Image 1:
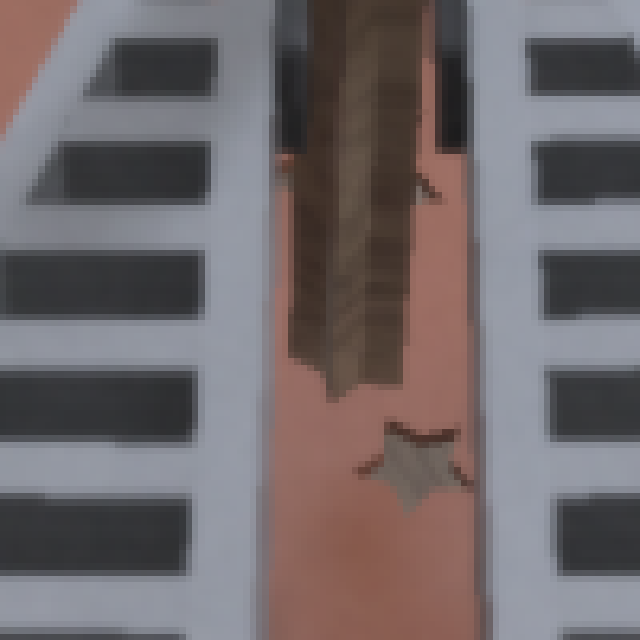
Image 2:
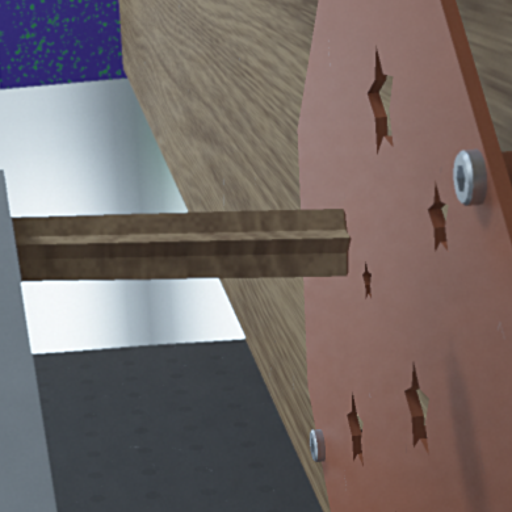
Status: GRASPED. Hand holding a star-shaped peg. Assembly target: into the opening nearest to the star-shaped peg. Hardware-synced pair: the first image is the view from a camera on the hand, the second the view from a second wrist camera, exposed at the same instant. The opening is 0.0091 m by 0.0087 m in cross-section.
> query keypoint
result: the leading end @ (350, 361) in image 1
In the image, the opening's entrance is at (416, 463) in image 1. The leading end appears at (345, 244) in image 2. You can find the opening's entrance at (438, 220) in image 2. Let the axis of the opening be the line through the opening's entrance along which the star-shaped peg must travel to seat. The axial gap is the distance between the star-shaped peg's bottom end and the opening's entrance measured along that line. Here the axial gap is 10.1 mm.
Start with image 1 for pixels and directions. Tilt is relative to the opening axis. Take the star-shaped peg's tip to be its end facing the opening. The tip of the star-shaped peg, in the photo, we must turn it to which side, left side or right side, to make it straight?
right
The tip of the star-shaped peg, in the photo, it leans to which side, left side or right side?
left
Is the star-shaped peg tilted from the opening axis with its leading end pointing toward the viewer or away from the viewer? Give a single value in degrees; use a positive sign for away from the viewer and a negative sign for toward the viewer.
-3
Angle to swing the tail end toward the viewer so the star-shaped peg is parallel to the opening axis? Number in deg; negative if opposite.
3
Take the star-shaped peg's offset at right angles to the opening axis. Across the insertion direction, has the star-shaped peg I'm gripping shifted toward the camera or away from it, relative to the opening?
It has shifted away from the camera.
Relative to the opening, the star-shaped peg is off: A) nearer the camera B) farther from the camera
B
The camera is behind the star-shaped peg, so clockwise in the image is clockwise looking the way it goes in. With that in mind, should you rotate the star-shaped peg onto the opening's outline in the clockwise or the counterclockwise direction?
Rotate it in the counterclockwise direction.
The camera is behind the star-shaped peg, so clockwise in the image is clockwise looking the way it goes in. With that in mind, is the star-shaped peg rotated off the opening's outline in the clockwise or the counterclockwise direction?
It's rotated off in the clockwise direction.
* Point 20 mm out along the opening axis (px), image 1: (419, 296)
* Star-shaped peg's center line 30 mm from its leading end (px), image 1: (364, 61)
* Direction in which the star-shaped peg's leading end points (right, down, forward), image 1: [-0.01, 0.75, 0.66]
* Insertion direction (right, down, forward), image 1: [0.03, 0.72, 0.70]
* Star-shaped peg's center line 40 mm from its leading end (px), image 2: (20, 251)
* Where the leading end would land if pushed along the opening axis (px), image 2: (429, 237)
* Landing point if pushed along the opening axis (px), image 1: (351, 442)
